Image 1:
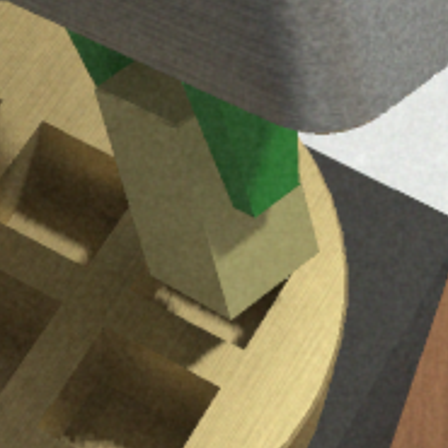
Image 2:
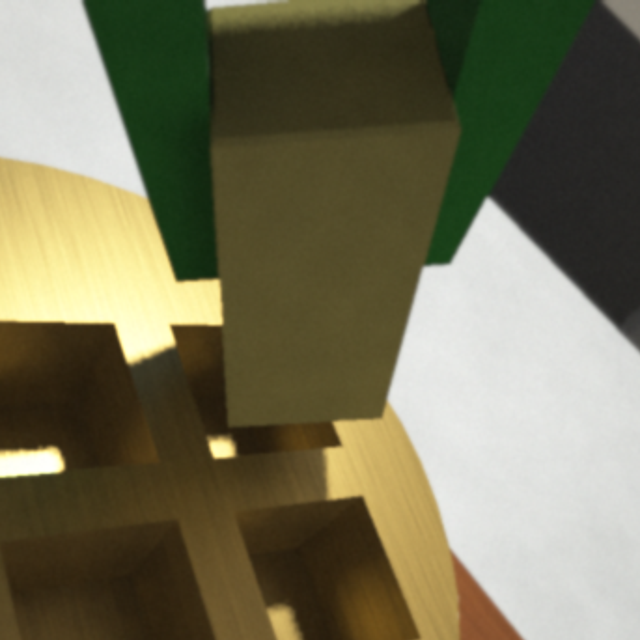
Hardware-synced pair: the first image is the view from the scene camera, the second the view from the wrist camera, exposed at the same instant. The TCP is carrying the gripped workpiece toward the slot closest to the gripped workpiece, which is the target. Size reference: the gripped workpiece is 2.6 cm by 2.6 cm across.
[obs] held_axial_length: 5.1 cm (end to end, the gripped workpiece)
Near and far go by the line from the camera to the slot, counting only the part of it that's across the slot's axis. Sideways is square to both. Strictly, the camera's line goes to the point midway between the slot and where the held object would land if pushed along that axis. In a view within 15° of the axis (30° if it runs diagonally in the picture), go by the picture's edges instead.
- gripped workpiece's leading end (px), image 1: [234, 265]
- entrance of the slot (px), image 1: [217, 271]
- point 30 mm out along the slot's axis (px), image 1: [230, 197]
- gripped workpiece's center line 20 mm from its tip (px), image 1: [214, 192]
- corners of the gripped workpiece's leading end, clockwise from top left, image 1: [154, 276], [237, 214], [316, 254], [231, 319]
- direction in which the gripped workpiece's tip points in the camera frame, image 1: [0.25, 0.81, 0.52]
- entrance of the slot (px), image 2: [257, 386]
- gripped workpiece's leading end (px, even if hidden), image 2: [298, 365]
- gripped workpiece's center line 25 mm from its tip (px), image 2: [308, 249]
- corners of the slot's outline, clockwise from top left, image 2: [168, 323], [293, 325], [343, 446], [214, 457]
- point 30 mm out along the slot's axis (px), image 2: [347, 267]
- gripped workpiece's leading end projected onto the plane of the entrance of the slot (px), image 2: [277, 391]
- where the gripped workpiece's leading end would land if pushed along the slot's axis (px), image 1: [231, 284]

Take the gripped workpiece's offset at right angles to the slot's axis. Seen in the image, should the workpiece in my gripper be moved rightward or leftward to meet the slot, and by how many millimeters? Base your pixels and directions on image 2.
Leftward, 4 mm

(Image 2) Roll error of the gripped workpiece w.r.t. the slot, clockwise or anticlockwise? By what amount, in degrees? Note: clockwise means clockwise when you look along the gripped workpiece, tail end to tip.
18° clockwise

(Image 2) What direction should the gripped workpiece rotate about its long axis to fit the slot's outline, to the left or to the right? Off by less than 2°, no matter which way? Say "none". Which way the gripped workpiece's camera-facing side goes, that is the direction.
right

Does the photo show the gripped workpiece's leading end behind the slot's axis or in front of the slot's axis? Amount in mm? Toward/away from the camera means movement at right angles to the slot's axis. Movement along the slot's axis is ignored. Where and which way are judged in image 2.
2 mm behind

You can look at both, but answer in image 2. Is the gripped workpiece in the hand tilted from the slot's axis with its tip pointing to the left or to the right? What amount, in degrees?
23° right

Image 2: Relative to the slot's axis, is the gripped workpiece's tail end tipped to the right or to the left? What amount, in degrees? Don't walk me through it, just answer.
23° left

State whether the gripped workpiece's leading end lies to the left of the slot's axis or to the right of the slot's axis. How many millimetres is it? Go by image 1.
3 mm right
